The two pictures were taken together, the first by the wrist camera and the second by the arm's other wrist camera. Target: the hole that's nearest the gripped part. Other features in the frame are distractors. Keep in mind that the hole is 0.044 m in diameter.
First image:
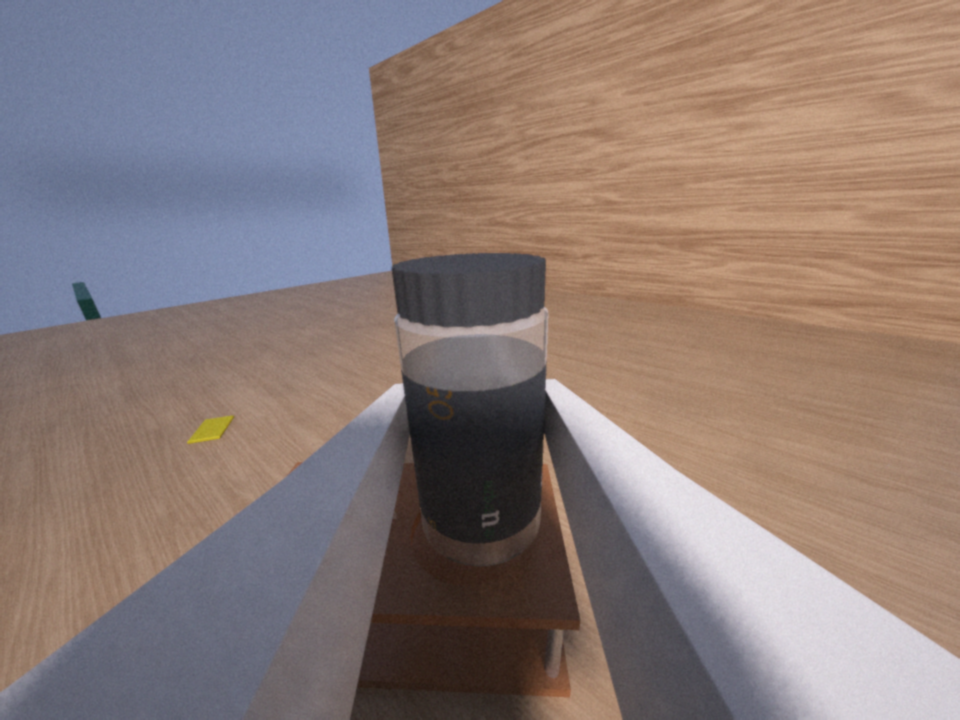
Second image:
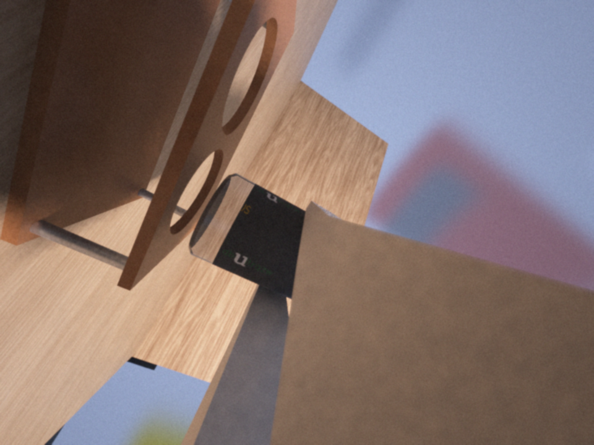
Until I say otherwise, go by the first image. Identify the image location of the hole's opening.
(468, 528)
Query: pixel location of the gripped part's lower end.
(481, 515)
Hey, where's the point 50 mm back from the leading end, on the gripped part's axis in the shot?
(475, 395)
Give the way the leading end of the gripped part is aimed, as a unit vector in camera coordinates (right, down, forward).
[0.04, 0.92, 0.38]
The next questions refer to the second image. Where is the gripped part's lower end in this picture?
(211, 211)
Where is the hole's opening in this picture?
(199, 192)
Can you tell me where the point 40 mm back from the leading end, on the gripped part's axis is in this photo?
(285, 248)
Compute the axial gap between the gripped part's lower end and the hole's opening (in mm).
8.7 mm
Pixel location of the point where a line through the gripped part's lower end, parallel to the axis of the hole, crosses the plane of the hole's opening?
(193, 202)
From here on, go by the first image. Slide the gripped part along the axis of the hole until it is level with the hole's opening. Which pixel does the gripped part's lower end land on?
(481, 532)
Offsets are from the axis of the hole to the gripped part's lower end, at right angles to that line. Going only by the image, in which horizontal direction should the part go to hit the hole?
Leftward
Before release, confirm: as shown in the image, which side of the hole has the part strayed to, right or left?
Right
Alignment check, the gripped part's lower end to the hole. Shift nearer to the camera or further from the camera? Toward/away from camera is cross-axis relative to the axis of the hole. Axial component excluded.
further
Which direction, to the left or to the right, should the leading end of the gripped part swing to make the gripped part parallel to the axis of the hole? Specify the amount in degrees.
left, 1 deg
